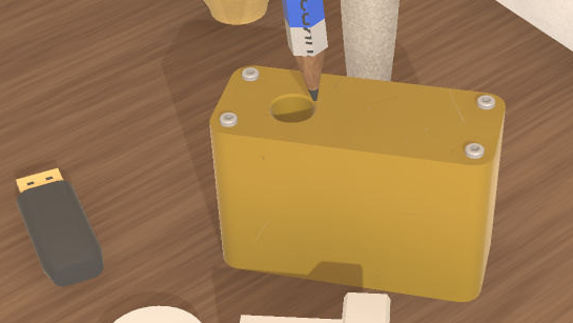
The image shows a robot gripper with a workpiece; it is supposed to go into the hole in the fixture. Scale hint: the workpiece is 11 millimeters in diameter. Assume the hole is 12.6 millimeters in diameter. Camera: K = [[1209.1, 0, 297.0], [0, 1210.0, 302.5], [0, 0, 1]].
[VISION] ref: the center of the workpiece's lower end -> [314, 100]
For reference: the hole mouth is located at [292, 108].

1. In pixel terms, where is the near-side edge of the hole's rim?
[293, 121]

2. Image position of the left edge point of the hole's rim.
[270, 108]

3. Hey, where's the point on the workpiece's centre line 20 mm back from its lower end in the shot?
[306, 37]

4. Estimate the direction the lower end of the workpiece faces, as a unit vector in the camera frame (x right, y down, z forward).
[0.12, 0.72, 0.68]

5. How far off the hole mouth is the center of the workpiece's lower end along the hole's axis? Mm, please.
4.0 mm

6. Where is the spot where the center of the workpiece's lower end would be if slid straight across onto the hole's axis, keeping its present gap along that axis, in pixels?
[292, 96]

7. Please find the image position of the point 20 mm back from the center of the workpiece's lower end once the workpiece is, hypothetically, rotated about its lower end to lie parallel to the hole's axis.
[313, 37]

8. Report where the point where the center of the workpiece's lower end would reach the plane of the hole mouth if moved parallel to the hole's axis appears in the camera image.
[315, 112]

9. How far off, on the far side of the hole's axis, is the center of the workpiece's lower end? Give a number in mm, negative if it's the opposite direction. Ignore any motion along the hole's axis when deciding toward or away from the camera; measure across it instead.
-2.3

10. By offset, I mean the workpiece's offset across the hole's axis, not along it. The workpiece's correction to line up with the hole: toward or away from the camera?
Away

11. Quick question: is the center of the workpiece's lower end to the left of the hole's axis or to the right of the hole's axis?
right

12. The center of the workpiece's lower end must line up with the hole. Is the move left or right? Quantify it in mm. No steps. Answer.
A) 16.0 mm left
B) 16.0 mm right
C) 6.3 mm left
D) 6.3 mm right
C

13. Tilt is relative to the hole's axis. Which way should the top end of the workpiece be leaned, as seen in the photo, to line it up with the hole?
Right

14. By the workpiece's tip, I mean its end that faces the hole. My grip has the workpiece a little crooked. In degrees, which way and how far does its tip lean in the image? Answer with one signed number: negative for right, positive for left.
-5°
